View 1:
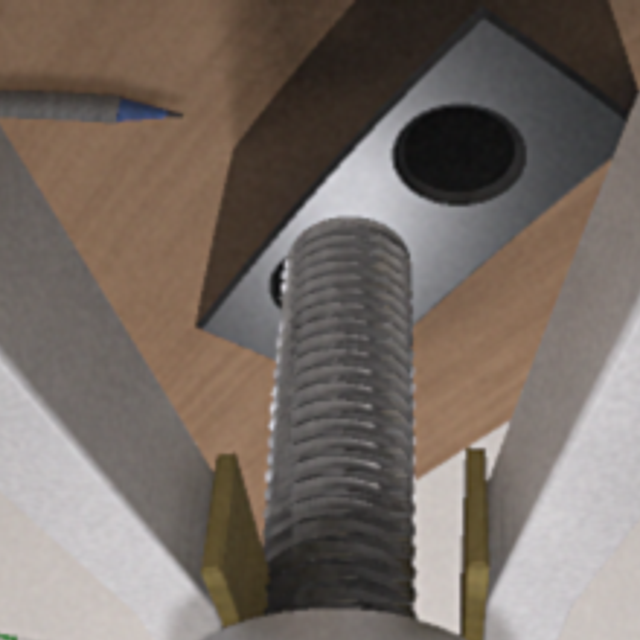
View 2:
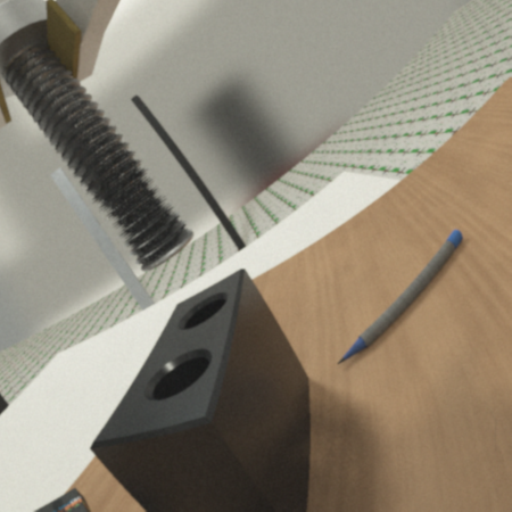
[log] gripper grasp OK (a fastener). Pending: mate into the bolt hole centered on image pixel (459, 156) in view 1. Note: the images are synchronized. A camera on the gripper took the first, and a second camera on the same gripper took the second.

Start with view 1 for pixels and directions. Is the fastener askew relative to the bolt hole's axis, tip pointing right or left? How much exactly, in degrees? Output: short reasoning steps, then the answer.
Tip at [349, 259]
50 mm back along its center line: [340, 504]
If it were straight, that would be at [334, 503]
The difference has a component of 5.8 px right
At about 7.71 px/mm, that's 5.8 / 7.71 = 0.8 mm
Its rear end leans asin(0.8 / 50) = 1° that way, so its tip points left
=> Left, 1°
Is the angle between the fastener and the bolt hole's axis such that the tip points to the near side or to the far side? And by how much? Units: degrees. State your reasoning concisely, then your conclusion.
Tip at [349, 259]
50 mm back along its center line: [340, 504]
If it were straight, that would be at [334, 503]
The difference has a component of 0.2 px to the far side
At about 4.47 px/mm, that's 0.2 / 4.47 = 0.0 mm
Its rear end leans asin(0.0 / 50) = 0° that way
=> 0°
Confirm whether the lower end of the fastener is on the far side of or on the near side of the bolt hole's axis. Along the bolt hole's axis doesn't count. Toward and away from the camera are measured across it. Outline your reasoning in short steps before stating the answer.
View 1: tip at [349, 259], bolt hole at [459, 156]
View 2: tip at [168, 253], bolt hole at [177, 374]
Let g be the gap along the axis, d the offset away from view 1's camera, and s the offset to the right in view 1
s ≈ -18.2 mm
In view 1 it looks 16.1 mm out along the axis: 0.56 g + 0.83 d + 0.07 s = 16.1
In view 2 it looks 30.5 mm out along the axis: 0.91 g + 0.42 d - 0.03 s = 30.5
Solving: g = 33.8 mm, d = -1.9 mm
=> Near side
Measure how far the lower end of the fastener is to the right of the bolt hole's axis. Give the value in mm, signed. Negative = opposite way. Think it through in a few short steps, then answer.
Tip at [349, 259], bolt hole at [459, 156]
Gap along the axis ≈ 34.0 mm
Pushed straight in, it lands at [357, 148]
Its miss has a component of 102.0 px left
Scale that way ≈ 5.6 px/mm
Offset = 102.0 / 5.6 = 18.2 mm
=> -18.2
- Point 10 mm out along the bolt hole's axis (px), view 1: [460, 186]
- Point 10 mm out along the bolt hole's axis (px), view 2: [161, 350]
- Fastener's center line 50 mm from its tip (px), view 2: [72, 121]
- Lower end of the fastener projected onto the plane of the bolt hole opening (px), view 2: [225, 339]
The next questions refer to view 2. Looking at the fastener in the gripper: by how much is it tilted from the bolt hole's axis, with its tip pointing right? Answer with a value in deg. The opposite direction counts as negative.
1
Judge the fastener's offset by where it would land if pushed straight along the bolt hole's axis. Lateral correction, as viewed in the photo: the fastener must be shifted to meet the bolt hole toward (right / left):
Left
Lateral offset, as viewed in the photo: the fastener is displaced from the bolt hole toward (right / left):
Right
